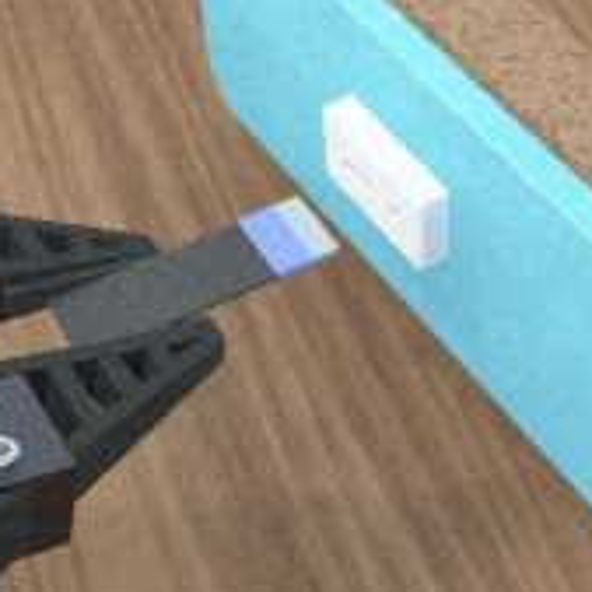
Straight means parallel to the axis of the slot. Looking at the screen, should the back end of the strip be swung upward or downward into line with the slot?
downward

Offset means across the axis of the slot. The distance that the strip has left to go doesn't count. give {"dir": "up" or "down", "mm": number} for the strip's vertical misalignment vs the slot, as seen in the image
{"dir": "down", "mm": 1.3}

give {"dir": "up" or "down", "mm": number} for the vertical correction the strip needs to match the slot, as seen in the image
{"dir": "up", "mm": 1.3}
